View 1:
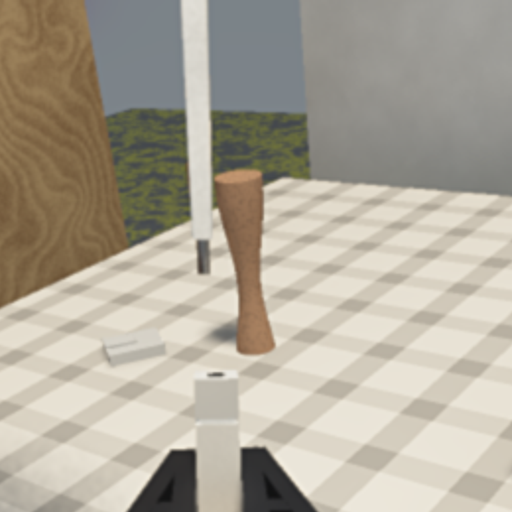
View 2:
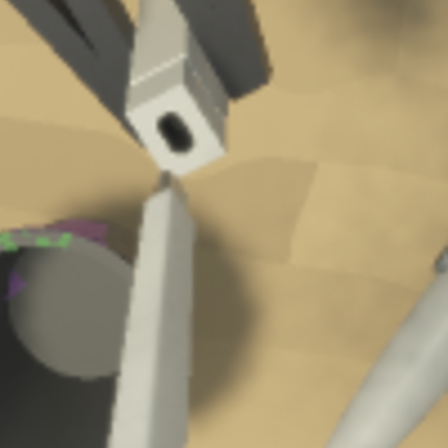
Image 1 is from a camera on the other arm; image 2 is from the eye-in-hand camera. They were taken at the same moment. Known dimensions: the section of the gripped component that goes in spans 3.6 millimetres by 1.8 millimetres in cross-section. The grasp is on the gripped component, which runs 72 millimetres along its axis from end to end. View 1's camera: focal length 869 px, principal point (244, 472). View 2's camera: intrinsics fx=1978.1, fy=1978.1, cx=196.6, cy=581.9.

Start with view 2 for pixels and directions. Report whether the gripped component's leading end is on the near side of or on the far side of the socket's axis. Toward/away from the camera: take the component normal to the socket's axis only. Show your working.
View 2: tip at (172, 187), socket at (175, 133)
View 1: tip at (204, 274), socket at (215, 374)
Let g be the gap along the axis, d the offset away from view 2's camera, and s the offset to the right in view 2
s ≈ 0.1 mm
In view 2 it looks 4.5 mm out along the axis: 0.45 g + 0.89 d = 4.5
In view 1 it looks 13.4 mm out along the axis: 0.99 g + 0.12 d + 0.08 s = 13.4
Solving: g = 13.8 mm, d = -1.9 mm
Answer: near side

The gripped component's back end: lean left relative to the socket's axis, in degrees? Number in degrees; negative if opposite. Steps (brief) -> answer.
Tip at (172, 187)
30 mm back along its center line: (155, 381)
If it were straight, that would be at (156, 385)
The difference has a component of 1.6 px left
At about 13.63 px/mm, that's 1.6 / 13.63 = 0.1 mm
Its back end leans asin(0.1 / 30) = 0° that way
Answer: 0
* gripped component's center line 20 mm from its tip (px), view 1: (198, 113)
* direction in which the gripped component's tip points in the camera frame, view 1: [0.02, 0.96, 0.26]
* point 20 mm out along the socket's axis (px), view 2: (166, 244)
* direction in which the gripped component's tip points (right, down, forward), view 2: [0.03, -0.63, 0.78]
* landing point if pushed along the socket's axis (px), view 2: (178, 114)
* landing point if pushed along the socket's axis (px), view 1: (207, 376)

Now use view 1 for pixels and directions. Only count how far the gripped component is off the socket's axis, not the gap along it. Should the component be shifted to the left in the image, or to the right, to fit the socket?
It should be shifted to the right.
